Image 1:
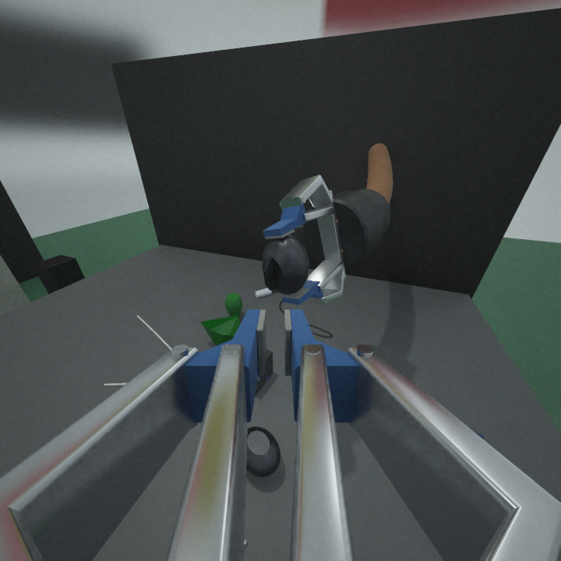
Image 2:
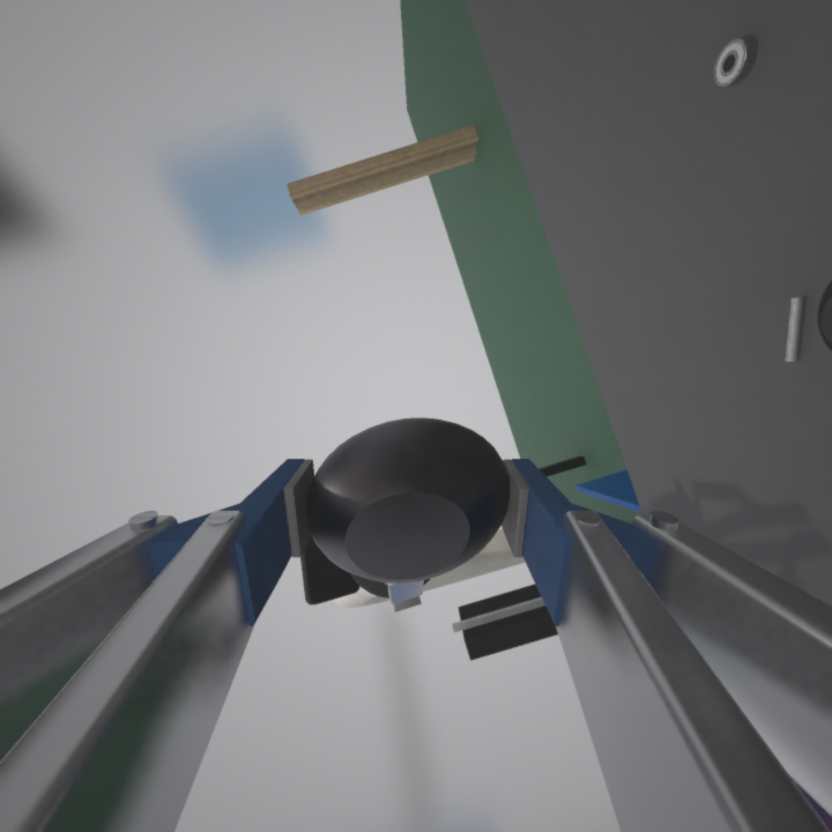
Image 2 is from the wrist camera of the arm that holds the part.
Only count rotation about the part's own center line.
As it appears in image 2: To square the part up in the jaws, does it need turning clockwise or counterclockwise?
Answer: clockwise
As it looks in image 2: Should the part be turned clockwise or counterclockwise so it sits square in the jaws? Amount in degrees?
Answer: 14.9 deg clockwise
